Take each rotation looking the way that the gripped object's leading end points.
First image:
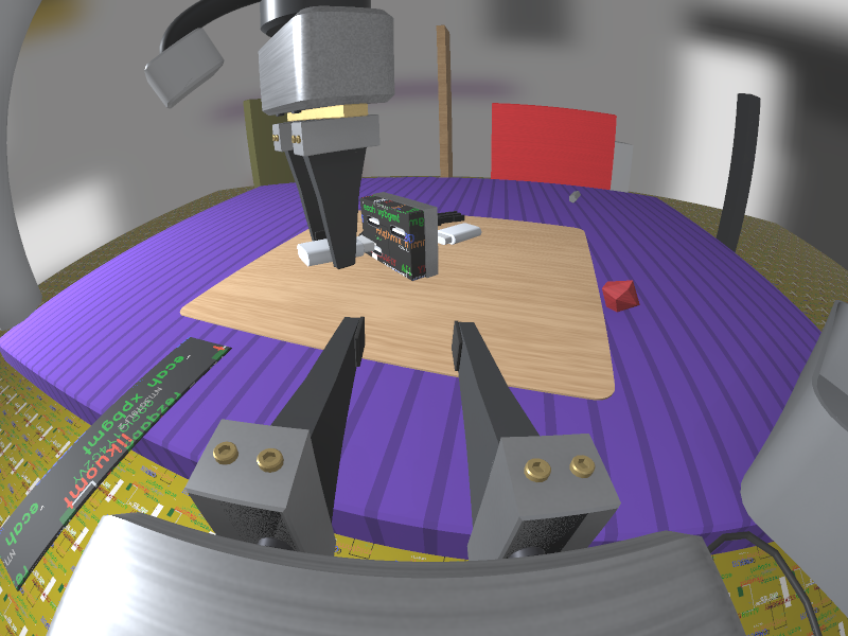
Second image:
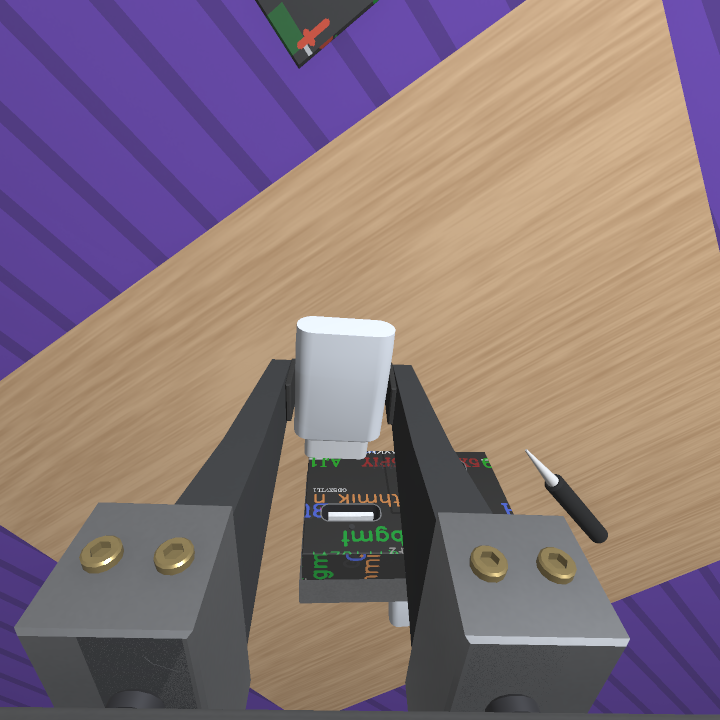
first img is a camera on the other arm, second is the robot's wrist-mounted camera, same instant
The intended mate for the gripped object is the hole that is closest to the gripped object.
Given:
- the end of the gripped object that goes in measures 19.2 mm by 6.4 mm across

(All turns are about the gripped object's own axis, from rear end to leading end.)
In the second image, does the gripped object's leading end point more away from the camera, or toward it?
Away
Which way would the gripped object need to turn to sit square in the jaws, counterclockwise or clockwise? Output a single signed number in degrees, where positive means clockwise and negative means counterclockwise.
+1.9
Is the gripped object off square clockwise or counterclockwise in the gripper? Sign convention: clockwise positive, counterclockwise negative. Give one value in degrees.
-1.9
